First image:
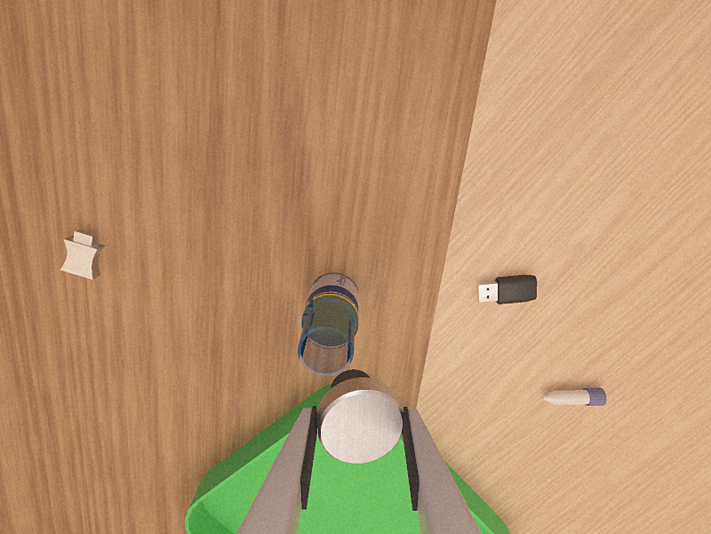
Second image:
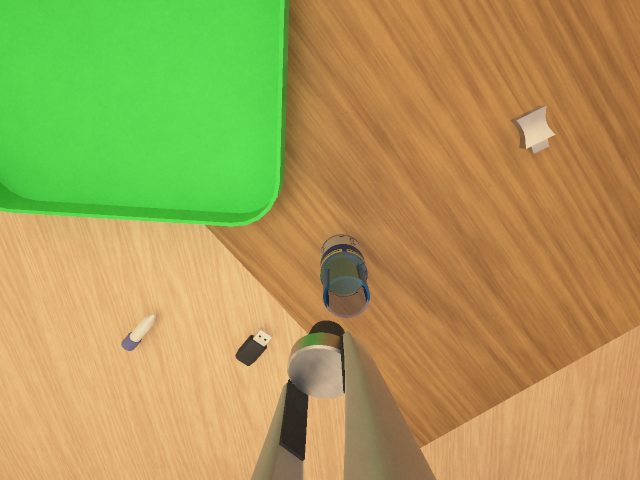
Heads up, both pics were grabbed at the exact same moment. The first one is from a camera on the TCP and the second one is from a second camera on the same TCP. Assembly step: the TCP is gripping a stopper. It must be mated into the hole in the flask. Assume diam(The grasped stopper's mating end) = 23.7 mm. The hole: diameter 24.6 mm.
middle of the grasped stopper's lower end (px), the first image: [351, 388]
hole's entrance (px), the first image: [325, 351]
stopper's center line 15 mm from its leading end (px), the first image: [357, 409]
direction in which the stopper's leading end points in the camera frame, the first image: [-0.15, -0.31, 0.94]
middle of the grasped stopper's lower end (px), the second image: [327, 334]
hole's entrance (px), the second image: [346, 297]
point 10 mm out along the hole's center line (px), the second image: [347, 305]
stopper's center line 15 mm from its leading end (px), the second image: [324, 355]
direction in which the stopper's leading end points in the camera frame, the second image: [0.12, -0.44, 0.89]
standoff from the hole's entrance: 26 mm
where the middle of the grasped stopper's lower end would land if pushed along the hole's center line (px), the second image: [327, 309]
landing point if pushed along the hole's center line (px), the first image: [353, 356]
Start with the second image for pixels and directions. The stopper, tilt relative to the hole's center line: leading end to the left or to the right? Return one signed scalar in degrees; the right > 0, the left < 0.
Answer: 6
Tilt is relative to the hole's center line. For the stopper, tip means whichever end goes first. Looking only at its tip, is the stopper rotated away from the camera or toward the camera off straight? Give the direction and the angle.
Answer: Toward the camera, 7°
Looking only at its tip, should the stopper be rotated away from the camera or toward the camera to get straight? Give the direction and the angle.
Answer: Away from the camera, 7°
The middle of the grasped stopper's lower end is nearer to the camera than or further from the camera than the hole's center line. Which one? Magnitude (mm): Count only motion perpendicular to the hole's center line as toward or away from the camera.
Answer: 7 mm further
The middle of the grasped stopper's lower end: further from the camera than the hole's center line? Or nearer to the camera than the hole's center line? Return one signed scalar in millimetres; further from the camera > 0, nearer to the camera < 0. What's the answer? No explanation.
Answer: 7
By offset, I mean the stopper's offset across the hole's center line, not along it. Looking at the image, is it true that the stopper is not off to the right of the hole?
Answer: Yes
